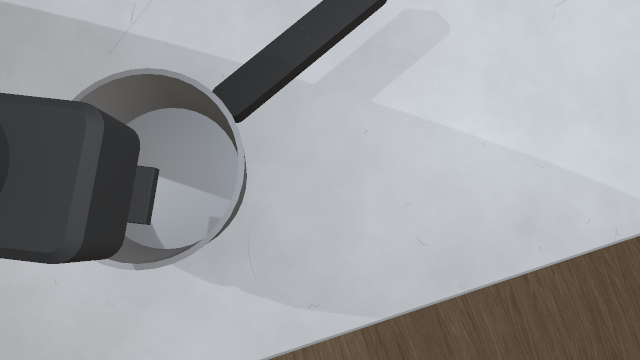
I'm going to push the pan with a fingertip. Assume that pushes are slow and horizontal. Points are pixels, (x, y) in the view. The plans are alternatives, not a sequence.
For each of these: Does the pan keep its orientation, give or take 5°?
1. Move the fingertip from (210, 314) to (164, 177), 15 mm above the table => No.
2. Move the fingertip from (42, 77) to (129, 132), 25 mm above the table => Yes.
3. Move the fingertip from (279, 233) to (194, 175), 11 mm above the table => Yes.
